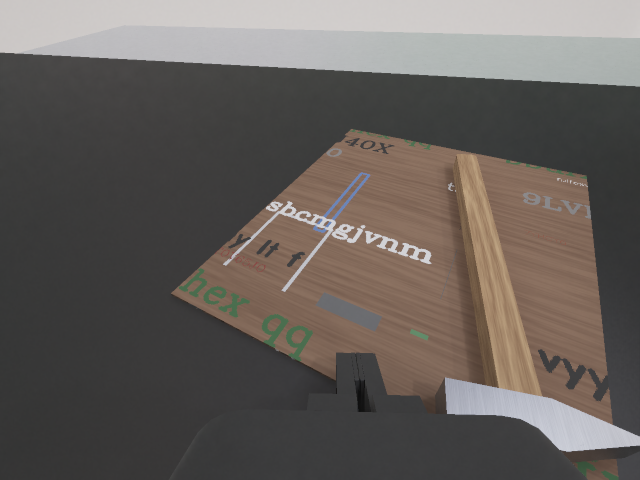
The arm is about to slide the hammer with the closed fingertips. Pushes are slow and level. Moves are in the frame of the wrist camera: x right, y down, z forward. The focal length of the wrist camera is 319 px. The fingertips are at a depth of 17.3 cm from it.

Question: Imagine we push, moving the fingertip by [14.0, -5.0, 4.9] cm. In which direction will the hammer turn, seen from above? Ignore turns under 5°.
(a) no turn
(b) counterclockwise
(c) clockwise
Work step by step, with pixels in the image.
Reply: The push goes from [355, 373] to [549, 272].
In the image, it goes mostly right.
The center of mass is at [507, 379].
The push's line passes above the center of mass.
Pushing right, above the center of mass, turns it clockwise.
Answer: c

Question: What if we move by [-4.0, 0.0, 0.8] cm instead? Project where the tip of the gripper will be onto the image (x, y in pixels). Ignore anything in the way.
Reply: [282, 367]
